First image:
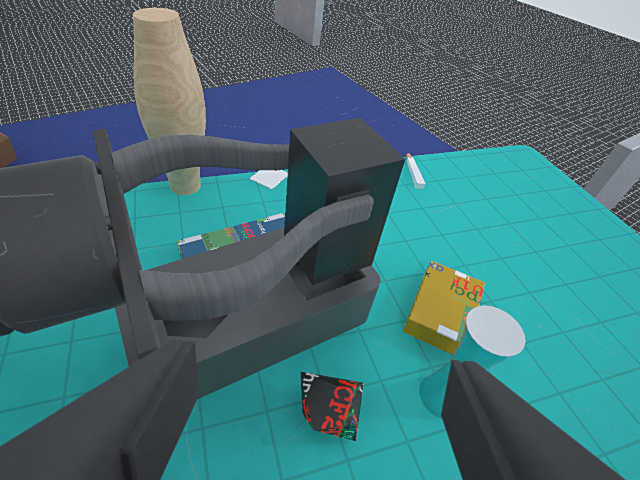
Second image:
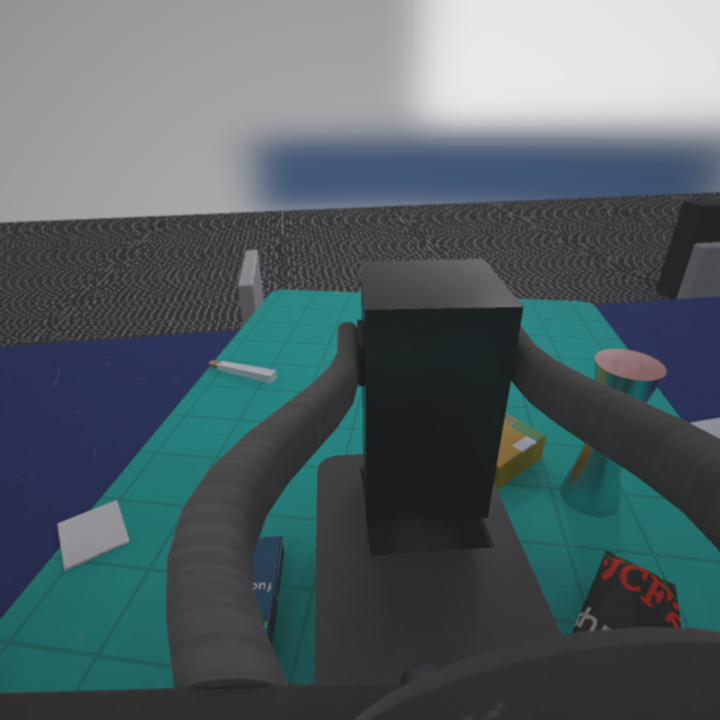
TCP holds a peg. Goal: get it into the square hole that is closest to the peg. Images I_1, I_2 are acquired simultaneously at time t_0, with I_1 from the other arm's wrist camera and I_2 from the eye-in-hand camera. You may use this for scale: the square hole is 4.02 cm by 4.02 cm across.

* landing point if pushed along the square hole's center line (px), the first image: (325, 261)
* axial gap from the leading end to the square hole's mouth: 9.8 mm

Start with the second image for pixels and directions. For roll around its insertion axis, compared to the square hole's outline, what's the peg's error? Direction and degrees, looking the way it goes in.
Clockwise 3°

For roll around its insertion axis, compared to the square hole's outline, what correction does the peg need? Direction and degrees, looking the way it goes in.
Counterclockwise 3°
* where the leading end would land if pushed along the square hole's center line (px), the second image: (417, 496)
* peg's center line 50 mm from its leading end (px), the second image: (426, 356)
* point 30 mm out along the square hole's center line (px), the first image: (325, 229)
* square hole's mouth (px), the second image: (419, 503)
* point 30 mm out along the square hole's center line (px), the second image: (424, 438)
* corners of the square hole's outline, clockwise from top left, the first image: (276, 251), (331, 233), (364, 276), (307, 299)
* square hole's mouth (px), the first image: (320, 263)
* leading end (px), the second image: (418, 476)
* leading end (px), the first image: (326, 251)

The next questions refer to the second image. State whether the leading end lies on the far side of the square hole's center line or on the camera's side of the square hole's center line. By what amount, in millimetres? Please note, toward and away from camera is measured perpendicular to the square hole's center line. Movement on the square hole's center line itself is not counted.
far side, 3.5 mm

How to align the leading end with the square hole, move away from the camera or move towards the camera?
towards

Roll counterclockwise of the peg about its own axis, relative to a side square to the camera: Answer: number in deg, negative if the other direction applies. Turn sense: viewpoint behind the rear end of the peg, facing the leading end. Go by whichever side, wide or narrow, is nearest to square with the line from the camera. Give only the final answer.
10
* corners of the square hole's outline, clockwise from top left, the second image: (361, 468), (459, 463), (490, 545), (370, 553)

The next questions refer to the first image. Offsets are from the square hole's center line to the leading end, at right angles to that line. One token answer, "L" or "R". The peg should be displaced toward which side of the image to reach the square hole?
L

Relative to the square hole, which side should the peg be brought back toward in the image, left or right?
Left
